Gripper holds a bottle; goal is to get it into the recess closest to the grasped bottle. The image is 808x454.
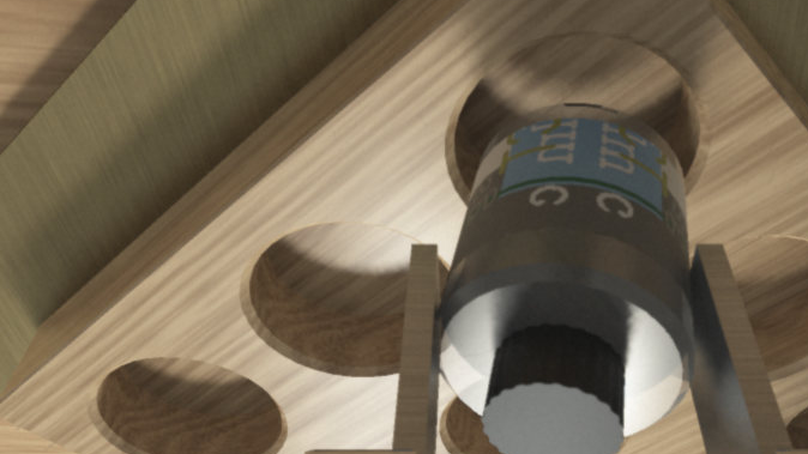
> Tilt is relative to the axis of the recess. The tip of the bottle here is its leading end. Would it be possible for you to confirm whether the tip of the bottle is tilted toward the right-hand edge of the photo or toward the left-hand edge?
It is tilted toward the right-hand edge.
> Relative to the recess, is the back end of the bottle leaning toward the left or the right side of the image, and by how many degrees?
Toward the left side, 9.0 degrees
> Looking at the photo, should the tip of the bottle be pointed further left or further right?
It should be pointed further left.
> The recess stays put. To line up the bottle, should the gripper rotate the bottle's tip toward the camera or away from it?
Rotate the tip 3.1° toward the camera.
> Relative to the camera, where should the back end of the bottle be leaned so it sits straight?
Away from the camera
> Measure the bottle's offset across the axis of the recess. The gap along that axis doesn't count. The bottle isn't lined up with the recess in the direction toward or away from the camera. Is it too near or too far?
Too far
